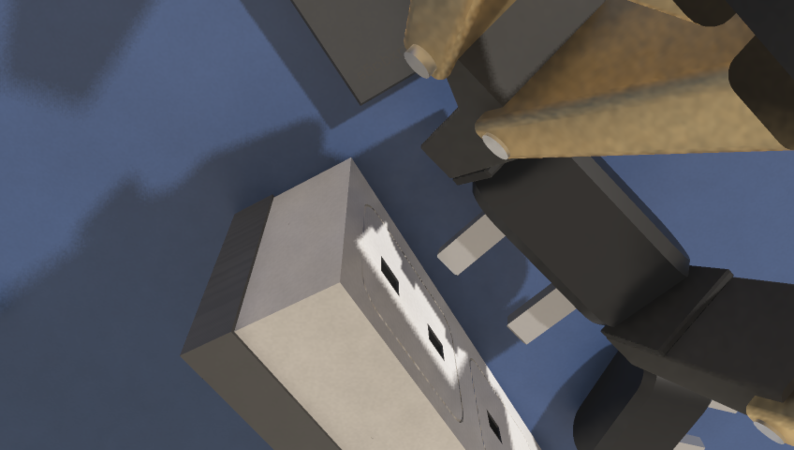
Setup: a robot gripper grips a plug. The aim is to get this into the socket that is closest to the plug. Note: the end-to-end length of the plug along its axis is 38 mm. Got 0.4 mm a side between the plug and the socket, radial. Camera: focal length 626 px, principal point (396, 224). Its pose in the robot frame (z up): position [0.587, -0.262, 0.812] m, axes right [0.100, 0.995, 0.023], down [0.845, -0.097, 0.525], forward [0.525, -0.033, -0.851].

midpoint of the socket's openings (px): (413, 310)
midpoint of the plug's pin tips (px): (481, 297)
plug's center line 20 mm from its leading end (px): (552, 241)
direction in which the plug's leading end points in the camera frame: [-0.68, 0.62, 0.38]
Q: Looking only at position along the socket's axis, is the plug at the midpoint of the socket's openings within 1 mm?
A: no
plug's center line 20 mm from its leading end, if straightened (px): (566, 260)
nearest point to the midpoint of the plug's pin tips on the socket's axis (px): (474, 283)
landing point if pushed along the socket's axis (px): (421, 323)
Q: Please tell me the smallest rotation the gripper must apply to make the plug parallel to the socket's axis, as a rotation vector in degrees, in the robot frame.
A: [-1, 0, -18]
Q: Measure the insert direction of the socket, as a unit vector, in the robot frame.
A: [0.39, -0.92, 0.00]
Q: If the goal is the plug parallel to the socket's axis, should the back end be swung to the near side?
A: no
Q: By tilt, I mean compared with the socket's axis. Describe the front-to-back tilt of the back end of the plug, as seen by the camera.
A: Leaning toward the camera
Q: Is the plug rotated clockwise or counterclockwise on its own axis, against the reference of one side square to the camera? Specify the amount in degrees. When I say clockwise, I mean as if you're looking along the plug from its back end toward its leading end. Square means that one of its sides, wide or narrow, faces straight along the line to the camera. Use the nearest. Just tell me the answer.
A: 18° counterclockwise
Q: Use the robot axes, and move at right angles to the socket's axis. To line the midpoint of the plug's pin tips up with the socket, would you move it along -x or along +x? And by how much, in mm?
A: 3.2 mm -x
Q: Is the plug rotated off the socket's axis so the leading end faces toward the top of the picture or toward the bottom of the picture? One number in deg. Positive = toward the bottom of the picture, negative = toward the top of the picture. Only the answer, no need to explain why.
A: +14
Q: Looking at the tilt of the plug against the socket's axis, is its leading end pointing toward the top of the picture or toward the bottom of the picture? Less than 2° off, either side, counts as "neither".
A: down
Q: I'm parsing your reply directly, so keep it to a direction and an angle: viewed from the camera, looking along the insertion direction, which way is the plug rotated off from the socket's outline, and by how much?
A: clockwise 16°
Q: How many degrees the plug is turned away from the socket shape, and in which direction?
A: 16° clockwise
